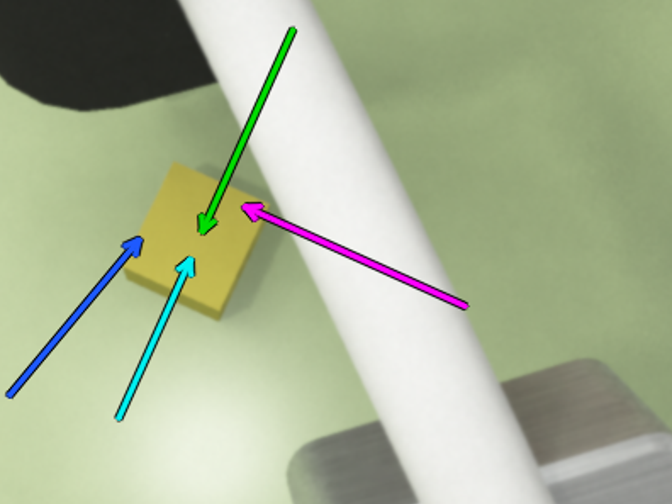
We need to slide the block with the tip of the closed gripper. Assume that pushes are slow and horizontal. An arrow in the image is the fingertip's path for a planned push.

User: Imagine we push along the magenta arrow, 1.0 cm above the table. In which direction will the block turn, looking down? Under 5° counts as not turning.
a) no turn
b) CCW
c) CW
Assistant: b
